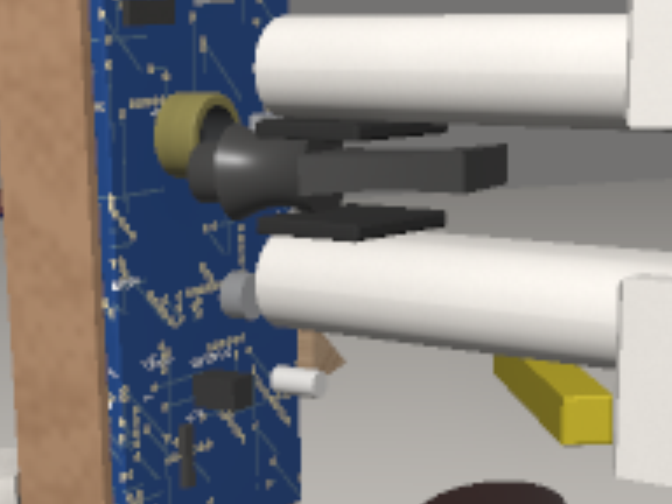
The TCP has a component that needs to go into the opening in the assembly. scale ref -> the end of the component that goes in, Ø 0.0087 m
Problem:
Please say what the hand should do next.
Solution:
Tilt the component's tail end 3.0 degrees down in the image and 7.8 degrees toward the camera, pivoting on its tip. Shift the component 5.2 mm up in the image and 4.7 mm away from the camera. Then guide it straight in.
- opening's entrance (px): (218, 136)
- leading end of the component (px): (201, 173)
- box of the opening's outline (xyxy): [199, 105, 236, 168]
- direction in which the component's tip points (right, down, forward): [-0.89, -0.03, 0.46]
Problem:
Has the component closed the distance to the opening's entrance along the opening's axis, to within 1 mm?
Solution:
yes
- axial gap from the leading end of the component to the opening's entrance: 0.7 mm
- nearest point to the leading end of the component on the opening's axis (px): (222, 136)
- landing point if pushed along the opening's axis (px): (197, 172)
